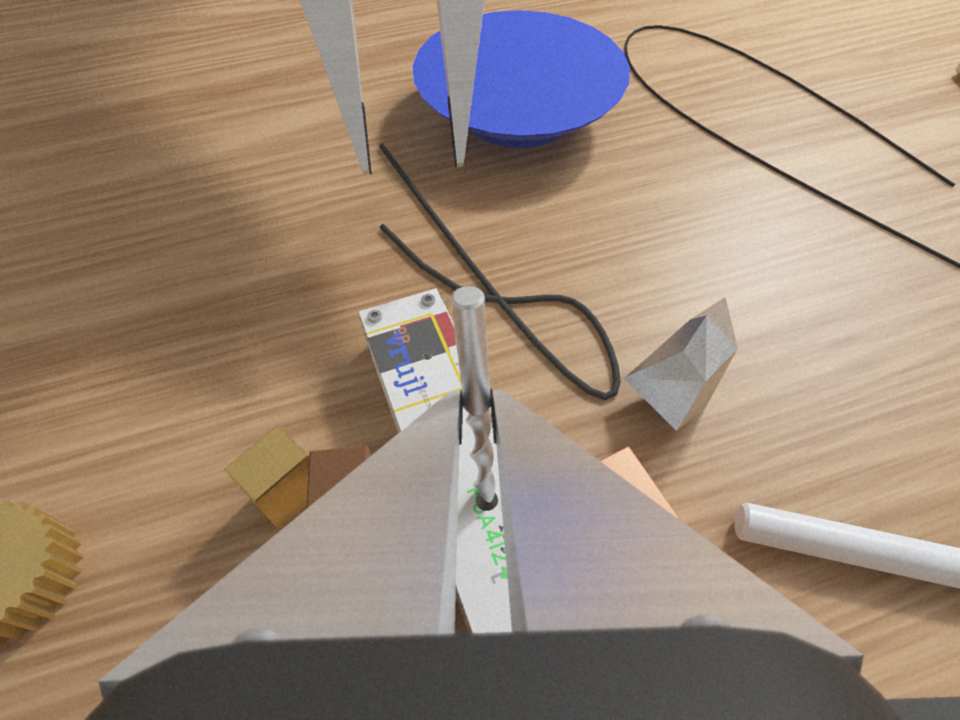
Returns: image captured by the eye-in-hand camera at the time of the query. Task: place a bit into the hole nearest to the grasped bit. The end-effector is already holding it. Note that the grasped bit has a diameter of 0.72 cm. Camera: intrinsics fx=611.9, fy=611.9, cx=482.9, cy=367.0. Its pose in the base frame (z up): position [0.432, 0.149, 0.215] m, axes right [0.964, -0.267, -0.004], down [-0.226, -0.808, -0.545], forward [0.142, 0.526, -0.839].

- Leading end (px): x=485, y=493
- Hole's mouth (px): x=486, y=500
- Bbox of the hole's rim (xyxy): [475, 489, 498, 511]
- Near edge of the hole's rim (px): x=486, y=511
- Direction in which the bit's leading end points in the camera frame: [0.04, 0.63, 0.77]
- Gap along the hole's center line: 1.6 mm
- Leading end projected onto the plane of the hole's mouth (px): x=485, y=495
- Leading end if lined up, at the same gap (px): x=486, y=498
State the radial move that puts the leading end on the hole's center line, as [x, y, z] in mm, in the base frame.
[0.1, -1.8, 0.0]
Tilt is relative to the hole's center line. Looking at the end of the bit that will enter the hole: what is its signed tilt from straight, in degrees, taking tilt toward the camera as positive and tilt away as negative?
6°
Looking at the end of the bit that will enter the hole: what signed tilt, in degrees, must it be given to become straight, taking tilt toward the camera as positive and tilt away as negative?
-6°
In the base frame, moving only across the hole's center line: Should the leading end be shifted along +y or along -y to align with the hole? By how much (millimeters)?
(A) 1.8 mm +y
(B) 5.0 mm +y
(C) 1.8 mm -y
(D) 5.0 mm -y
C
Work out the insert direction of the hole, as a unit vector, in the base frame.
[0.00, 0.00, -1.00]
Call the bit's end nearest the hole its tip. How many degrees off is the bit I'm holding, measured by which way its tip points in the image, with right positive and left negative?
2°
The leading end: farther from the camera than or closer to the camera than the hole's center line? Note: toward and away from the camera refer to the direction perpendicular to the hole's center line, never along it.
Farther
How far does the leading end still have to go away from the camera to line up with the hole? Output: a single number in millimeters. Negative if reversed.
-1.7
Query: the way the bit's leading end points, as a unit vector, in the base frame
[0.01, -0.11, -0.99]
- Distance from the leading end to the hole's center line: 1.8 mm
